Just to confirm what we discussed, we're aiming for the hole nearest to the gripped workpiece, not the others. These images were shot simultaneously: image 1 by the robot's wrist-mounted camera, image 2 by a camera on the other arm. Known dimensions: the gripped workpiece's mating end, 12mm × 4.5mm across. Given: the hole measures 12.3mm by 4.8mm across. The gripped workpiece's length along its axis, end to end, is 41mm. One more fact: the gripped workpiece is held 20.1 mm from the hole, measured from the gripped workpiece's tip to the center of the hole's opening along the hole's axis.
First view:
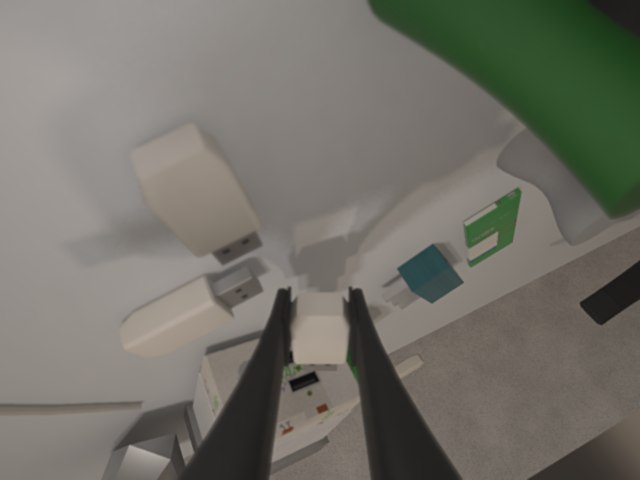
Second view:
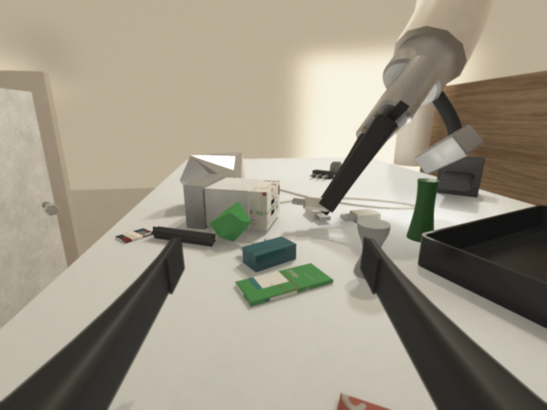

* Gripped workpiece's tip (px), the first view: (320, 365)
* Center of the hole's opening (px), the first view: (304, 381)
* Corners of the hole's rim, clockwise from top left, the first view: (287, 381), (314, 370), (319, 381), (292, 392)
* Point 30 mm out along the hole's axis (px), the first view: (326, 348)
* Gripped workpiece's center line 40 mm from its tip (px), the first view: (320, 305)
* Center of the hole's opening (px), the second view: (272, 201)
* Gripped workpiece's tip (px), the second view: (292, 200)
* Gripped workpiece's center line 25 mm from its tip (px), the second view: (317, 204)
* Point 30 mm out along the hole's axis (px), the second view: (302, 203)
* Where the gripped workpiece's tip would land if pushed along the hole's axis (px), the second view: (272, 199)
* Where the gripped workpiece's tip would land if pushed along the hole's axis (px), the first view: (305, 385)

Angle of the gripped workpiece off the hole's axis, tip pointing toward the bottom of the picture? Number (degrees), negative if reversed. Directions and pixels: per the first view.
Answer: 1

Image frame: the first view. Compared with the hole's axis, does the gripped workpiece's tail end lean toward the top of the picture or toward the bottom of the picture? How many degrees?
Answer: Up, 1°

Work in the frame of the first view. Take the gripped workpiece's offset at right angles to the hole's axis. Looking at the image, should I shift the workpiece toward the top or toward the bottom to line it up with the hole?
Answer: Shift it toward the top of the image.

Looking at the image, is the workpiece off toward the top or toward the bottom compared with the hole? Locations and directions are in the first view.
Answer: It's off toward the bottom of the image.

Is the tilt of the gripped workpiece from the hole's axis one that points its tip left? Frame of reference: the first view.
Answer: No

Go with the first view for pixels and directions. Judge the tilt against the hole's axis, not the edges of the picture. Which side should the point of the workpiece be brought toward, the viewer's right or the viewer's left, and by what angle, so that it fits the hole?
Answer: The viewer's left, 16°

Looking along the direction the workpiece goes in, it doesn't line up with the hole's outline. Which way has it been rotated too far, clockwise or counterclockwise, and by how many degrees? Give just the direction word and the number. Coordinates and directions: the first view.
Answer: clockwise 27

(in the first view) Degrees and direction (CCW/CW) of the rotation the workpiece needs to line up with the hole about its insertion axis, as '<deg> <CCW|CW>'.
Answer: 27 CCW
